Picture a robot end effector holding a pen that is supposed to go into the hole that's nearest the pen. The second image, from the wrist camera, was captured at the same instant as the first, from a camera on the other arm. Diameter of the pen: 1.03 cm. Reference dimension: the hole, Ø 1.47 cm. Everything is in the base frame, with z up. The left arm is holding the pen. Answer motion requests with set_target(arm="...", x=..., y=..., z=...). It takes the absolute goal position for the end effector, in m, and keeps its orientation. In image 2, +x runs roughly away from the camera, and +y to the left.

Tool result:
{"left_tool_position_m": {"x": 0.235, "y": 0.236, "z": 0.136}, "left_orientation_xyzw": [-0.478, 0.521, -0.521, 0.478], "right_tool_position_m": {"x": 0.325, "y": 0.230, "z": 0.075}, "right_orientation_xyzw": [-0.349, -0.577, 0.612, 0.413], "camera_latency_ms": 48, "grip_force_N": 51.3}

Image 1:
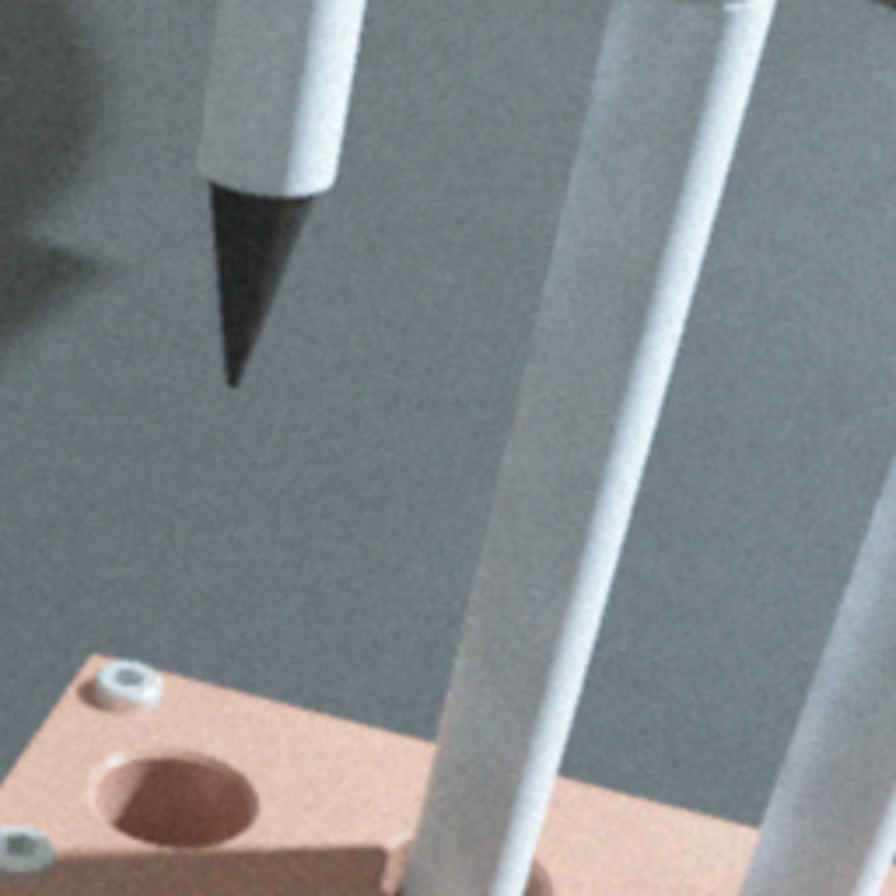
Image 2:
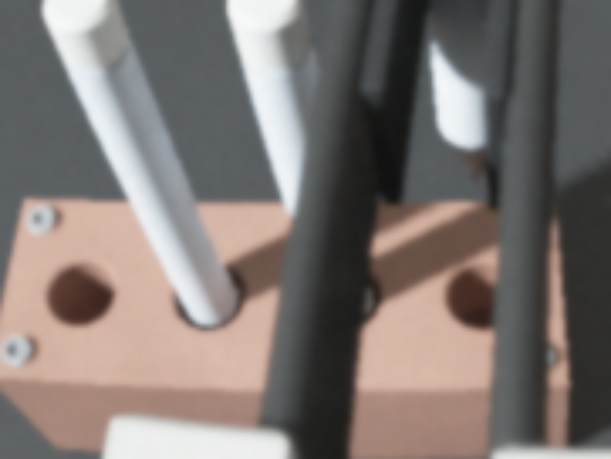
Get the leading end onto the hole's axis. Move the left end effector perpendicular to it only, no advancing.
set_target(arm="left", x=0.235, y=0.236, z=0.136)
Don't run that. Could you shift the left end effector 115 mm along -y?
set_target(arm="left", x=0.235, y=0.121, z=0.136)
